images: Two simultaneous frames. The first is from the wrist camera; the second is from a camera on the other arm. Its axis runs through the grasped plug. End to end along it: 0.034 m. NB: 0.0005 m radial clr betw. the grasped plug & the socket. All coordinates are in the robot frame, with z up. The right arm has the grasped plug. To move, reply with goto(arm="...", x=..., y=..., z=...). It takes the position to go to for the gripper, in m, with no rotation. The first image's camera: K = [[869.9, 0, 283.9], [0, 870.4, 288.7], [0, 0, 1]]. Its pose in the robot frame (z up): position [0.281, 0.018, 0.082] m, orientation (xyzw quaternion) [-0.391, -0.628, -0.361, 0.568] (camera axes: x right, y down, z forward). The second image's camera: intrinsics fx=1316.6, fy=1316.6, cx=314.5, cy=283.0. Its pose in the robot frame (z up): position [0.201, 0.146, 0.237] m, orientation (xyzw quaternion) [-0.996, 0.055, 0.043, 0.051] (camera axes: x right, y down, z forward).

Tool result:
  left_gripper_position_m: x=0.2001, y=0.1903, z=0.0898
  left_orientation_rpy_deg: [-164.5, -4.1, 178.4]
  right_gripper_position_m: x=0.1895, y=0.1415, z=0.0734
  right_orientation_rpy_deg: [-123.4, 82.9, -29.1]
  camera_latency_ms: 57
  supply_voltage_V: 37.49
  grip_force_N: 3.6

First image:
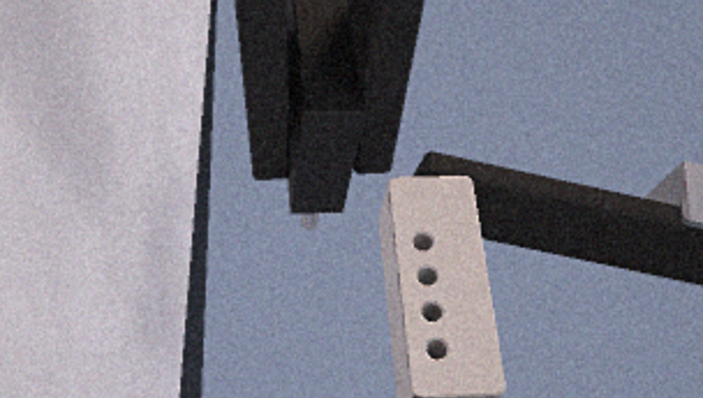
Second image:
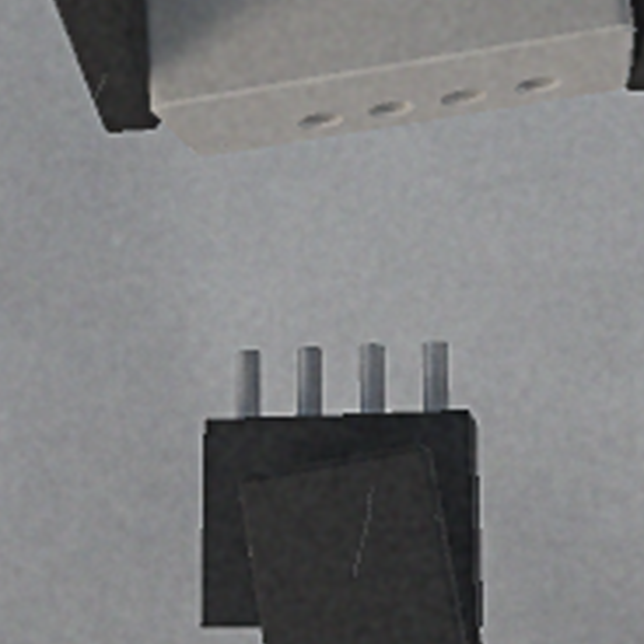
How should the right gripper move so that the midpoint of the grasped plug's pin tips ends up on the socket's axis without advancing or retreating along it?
goto(arm="right", x=0.2036, y=0.1444, z=0.1003)
